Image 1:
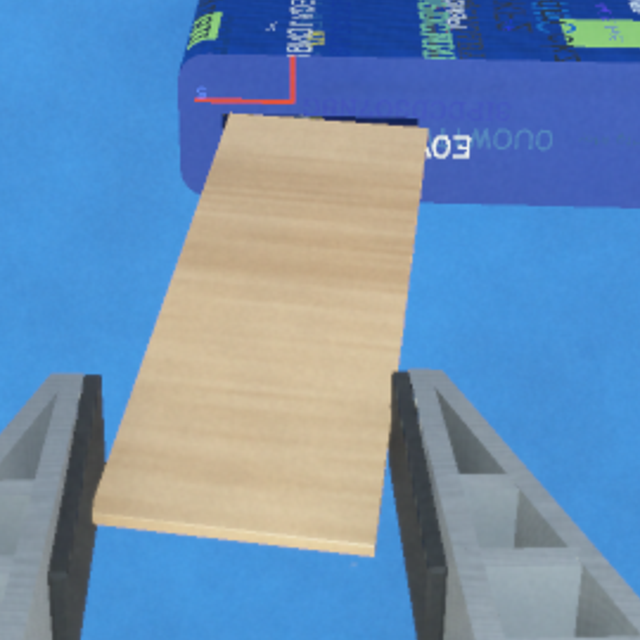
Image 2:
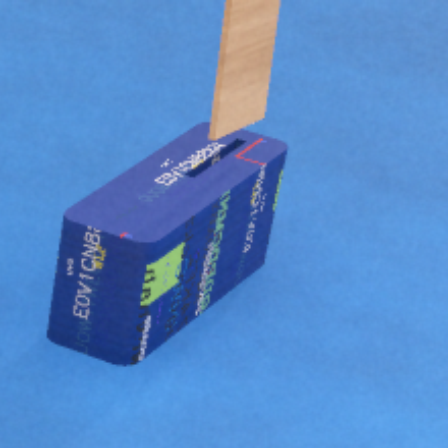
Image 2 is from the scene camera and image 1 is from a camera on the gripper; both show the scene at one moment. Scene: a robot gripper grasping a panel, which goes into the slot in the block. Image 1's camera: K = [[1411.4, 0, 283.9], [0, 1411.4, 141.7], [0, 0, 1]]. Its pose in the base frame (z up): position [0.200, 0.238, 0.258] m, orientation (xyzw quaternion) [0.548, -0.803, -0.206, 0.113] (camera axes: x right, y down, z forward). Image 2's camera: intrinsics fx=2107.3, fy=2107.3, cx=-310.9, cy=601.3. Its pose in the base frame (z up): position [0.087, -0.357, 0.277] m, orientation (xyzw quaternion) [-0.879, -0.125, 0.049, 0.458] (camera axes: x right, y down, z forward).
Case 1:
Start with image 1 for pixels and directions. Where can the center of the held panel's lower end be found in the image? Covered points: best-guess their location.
[328, 124]
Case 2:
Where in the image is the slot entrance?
[319, 123]
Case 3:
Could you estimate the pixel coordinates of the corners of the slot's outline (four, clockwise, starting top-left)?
[221, 113], [418, 118], [417, 134], [222, 129]
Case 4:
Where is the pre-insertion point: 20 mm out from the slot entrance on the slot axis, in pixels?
[317, 173]
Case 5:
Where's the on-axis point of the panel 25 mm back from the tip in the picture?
[309, 203]
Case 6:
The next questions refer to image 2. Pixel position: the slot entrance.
[216, 157]
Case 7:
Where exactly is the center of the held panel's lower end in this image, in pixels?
[236, 128]
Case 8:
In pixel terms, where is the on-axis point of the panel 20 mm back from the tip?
[245, 63]
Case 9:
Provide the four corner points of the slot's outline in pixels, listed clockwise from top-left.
[183, 174], [237, 138], [247, 141], [193, 177]
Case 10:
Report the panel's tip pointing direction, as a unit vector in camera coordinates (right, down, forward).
[-0.01, 0.89, 0.45]
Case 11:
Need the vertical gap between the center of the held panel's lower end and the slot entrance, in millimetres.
11.7
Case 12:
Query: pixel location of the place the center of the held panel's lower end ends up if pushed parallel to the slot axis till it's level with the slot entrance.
[230, 164]
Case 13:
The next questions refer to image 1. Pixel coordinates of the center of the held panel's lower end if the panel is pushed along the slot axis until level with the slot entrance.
[329, 97]
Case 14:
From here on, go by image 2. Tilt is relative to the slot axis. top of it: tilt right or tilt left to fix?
right
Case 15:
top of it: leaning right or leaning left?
left
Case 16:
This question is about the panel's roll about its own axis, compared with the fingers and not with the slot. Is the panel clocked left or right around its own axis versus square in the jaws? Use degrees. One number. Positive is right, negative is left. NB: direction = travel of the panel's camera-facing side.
1
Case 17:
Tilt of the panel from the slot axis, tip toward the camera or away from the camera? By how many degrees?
8 degrees toward
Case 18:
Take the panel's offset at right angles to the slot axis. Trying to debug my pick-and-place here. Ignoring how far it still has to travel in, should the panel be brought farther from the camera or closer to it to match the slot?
Farther
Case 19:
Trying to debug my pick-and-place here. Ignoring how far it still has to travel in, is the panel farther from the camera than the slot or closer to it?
Closer
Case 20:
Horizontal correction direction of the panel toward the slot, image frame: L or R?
L
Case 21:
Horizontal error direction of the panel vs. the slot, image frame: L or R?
R
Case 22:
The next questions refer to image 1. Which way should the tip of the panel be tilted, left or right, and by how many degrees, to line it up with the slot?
Left, 6 degrees
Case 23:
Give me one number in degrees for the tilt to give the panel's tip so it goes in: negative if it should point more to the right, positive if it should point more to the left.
+6°
